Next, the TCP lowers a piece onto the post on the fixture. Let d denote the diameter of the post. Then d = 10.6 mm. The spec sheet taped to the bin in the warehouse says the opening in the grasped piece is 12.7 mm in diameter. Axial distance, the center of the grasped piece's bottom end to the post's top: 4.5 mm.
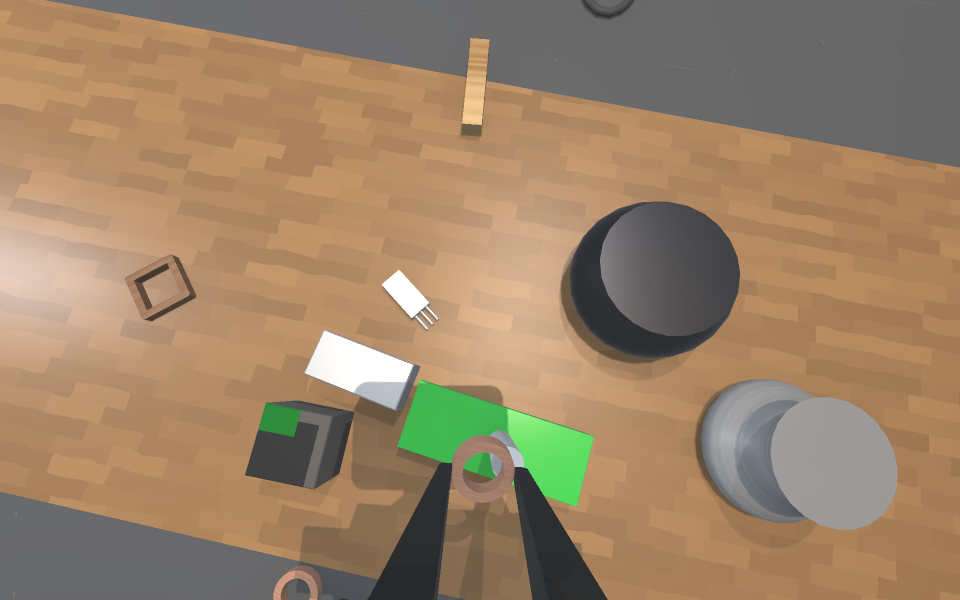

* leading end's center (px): [481, 463]
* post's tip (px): [507, 463]
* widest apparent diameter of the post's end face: 34 px
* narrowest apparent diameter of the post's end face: 32 px
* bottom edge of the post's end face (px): [508, 481]
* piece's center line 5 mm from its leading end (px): [483, 472]
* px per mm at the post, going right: 3.1
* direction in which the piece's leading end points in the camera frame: [-0.11, -0.09, 0.99]
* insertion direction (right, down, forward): [0.00, 0.20, 0.98]
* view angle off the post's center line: 10.7 degrees
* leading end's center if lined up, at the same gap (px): [508, 466]
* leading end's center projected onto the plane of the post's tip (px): [481, 461]

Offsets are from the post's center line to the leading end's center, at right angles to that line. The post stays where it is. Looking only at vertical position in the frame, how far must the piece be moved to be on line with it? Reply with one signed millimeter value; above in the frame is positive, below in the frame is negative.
-0.7 mm

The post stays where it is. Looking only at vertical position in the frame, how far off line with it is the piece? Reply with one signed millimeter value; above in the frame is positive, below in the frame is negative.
+0.7 mm

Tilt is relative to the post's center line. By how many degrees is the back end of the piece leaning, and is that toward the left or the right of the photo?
5.9°, toward the right.

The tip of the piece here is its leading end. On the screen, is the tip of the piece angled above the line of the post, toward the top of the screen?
Yes

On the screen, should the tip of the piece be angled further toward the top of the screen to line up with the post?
No
